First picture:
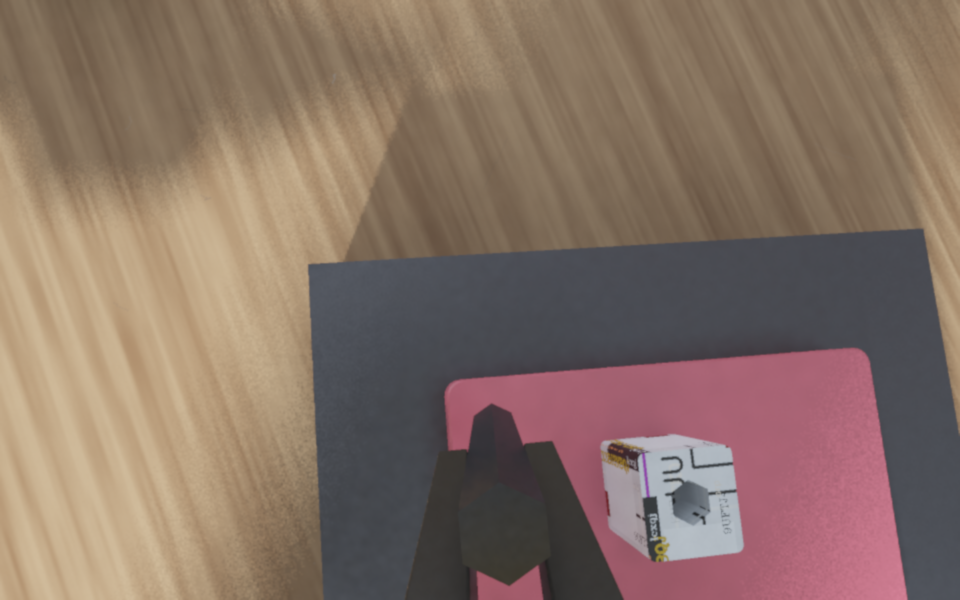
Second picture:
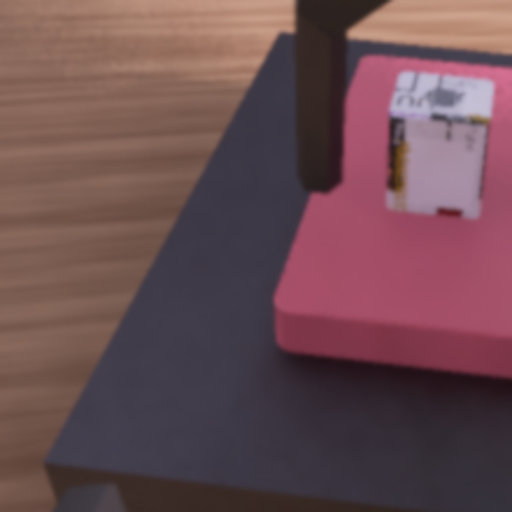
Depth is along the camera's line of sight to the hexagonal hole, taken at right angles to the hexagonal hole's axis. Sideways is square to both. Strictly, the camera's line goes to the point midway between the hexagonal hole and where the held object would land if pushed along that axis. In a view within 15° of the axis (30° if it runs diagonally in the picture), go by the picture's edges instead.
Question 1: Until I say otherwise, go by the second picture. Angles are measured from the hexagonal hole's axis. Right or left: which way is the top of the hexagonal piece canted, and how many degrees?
Right, 2 degrees
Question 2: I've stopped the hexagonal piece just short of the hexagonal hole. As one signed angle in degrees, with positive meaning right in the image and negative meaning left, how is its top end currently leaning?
2°
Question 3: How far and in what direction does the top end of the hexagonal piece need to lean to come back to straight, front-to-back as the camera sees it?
7° away from the camera
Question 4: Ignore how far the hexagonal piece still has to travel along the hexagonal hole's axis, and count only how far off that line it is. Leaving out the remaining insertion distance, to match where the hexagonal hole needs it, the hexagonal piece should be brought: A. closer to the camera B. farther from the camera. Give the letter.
B
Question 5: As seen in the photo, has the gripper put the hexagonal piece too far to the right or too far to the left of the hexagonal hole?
It has put it too far to the left.
